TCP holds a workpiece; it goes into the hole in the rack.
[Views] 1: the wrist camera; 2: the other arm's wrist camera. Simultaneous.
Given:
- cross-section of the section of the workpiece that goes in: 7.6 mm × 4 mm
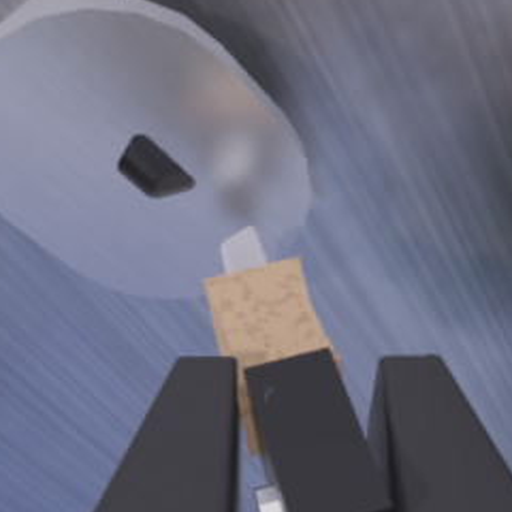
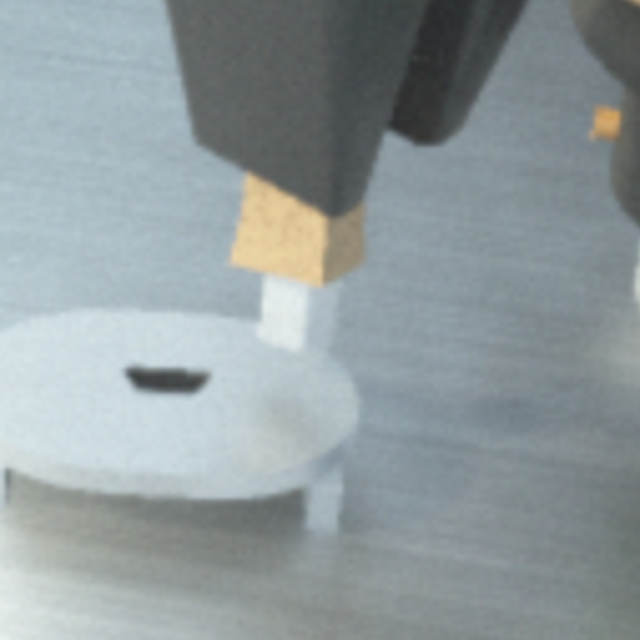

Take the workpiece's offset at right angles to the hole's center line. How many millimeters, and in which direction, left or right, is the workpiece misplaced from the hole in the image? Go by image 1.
8.6 mm, right

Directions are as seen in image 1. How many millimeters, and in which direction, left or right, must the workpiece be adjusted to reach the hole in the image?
8.6 mm, left

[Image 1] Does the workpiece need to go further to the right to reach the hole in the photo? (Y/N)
N

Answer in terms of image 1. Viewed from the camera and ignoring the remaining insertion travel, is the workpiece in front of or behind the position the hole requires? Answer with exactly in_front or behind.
behind

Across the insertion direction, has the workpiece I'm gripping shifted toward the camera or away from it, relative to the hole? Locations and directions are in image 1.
It has shifted away from the camera.

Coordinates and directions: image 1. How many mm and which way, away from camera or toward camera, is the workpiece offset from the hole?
8.2 mm away from the camera.

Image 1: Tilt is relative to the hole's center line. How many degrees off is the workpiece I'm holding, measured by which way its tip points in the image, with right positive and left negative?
-8°

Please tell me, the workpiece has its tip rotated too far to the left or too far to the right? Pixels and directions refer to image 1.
Too far to the left.

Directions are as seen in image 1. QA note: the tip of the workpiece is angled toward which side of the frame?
Left

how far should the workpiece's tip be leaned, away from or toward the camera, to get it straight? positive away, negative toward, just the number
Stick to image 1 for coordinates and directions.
-5°

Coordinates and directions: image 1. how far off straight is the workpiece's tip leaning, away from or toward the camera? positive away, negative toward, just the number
+5°

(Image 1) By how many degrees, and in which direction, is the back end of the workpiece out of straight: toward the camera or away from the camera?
5°, toward the camera

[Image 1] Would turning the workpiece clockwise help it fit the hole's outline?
No.
